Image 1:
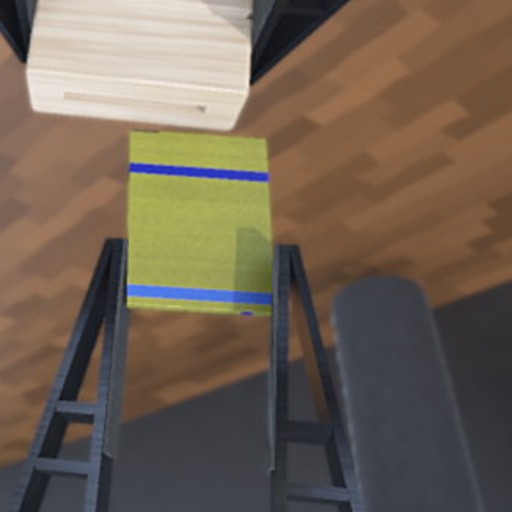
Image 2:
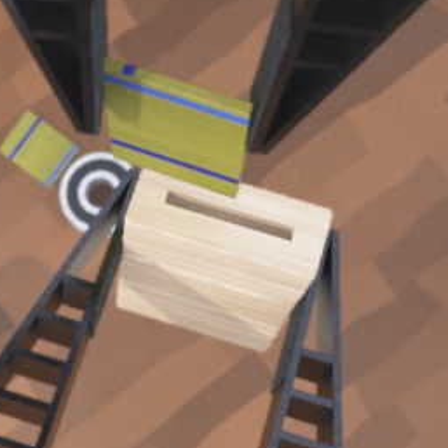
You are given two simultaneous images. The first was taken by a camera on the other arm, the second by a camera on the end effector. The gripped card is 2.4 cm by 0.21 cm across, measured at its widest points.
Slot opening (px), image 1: [134, 102]
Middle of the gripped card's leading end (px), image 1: [197, 136]
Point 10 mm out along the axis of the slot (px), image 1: [128, 155]
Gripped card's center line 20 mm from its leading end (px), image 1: [199, 241]
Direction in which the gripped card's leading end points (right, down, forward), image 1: [0.04, -0.93, 0.36]
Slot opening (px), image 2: [229, 215]
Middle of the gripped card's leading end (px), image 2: [175, 173]
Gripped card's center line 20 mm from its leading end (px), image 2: [176, 123]
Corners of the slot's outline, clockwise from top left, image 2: [168, 189], [295, 227], [291, 241], [164, 203]
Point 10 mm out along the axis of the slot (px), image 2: [238, 190]
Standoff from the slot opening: 4 mm
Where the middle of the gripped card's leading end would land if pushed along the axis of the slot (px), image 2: [173, 183]
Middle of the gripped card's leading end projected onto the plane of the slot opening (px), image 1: [199, 117]
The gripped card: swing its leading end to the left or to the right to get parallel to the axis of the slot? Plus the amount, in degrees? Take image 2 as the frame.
Left, 4°
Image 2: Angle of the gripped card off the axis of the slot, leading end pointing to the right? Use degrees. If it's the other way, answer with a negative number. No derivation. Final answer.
4
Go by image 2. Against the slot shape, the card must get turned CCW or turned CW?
CCW
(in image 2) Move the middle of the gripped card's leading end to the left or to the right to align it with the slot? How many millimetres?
Right, 12 mm
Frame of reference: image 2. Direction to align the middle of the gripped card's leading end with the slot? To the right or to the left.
Right
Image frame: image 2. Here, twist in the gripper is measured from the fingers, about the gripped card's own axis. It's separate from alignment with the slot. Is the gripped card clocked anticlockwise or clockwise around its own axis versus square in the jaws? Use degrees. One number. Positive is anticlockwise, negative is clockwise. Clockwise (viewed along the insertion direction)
-14
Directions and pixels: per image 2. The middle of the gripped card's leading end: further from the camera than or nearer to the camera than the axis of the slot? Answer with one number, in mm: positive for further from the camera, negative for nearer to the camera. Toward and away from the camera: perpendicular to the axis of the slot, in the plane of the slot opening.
4
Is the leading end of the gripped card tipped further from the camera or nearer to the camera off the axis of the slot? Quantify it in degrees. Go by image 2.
Further, 6°
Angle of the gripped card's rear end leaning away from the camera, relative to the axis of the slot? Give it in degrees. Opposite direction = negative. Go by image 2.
-6
